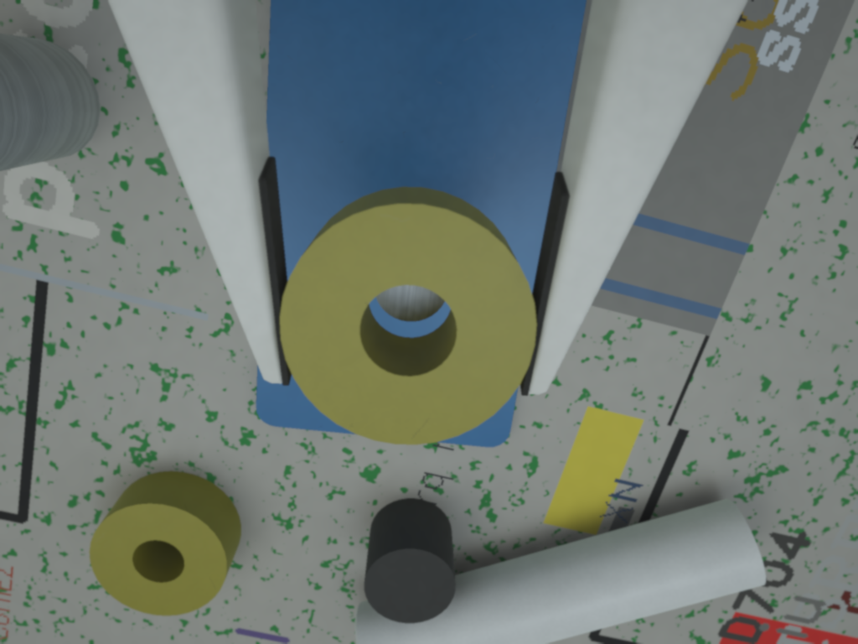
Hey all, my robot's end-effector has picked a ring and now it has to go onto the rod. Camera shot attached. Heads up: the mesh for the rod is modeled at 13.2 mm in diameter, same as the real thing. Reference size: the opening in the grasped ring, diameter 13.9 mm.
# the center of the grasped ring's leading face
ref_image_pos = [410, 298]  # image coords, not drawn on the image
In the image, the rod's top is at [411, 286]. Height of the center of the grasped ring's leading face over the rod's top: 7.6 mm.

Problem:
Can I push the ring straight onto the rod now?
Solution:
Yes. It's lined up and straight, so slide it straight on.
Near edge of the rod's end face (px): [412, 250]
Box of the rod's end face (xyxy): [373, 250, 448, 321]
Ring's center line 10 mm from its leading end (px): [409, 317]
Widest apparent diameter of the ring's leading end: 221 px
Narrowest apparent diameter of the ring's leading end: 210 px
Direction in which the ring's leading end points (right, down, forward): [-0.01, -0.33, 0.94]
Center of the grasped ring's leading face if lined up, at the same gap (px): [410, 299]
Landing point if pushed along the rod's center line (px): [411, 285]
